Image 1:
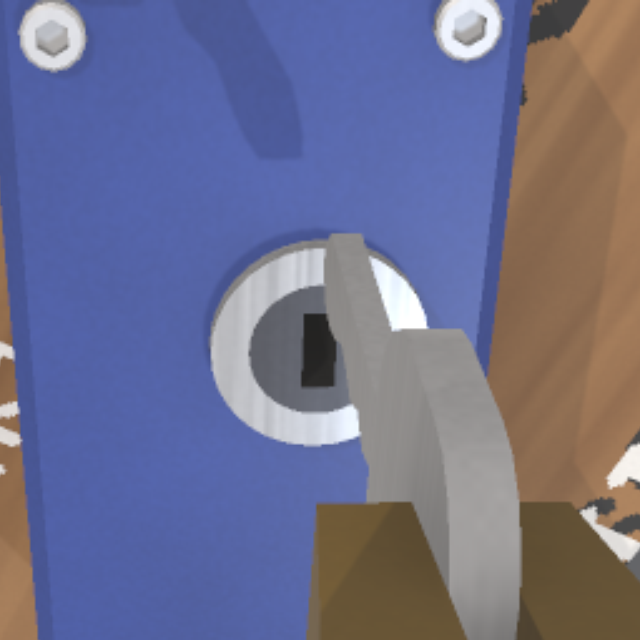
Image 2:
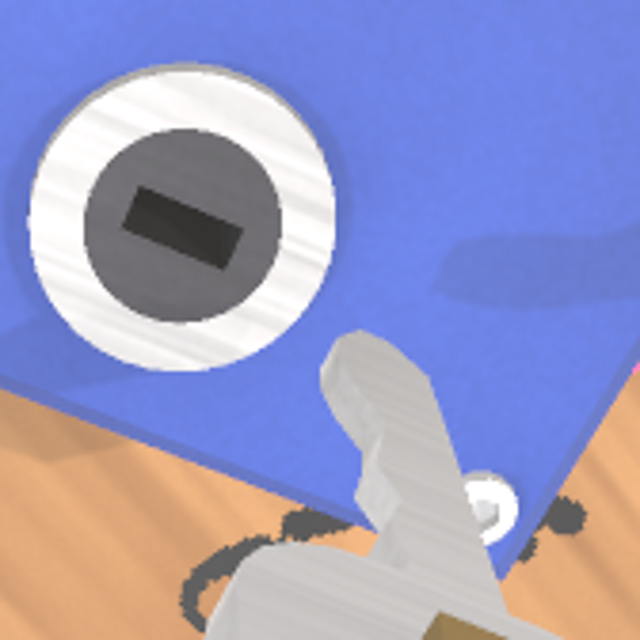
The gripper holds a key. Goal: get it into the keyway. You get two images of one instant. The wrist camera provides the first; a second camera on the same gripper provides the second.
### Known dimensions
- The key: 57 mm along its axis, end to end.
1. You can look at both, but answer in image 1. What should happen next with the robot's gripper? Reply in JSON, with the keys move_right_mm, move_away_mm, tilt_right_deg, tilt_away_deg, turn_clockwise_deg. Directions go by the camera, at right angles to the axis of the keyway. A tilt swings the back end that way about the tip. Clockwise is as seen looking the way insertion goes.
{"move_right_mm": -3.4, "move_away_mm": 11.6, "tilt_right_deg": 0, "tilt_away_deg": 0, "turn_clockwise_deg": -1}
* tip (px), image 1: (338, 257)
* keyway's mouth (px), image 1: (319, 350)
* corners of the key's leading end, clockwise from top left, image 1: (325, 246), (354, 246), (352, 269), (323, 269)
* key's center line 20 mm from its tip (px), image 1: (371, 374)
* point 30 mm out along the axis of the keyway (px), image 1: (361, 538)
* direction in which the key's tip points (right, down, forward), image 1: [-0.02, -0.59, 0.81]
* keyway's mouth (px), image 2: (182, 228)
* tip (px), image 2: (365, 352)
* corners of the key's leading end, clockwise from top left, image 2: (360, 329), (389, 341), (370, 374), (342, 362)
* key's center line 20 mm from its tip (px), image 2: (408, 504)
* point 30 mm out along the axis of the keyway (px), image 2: (204, 437)
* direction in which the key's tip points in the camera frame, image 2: [-0.02, -0.59, 0.81]
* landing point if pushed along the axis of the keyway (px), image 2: (352, 303)
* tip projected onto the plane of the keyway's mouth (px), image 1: (328, 220)
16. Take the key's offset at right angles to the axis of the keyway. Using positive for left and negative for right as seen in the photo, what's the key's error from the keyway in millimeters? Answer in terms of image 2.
-9.6 mm
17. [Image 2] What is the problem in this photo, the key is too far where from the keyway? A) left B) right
B
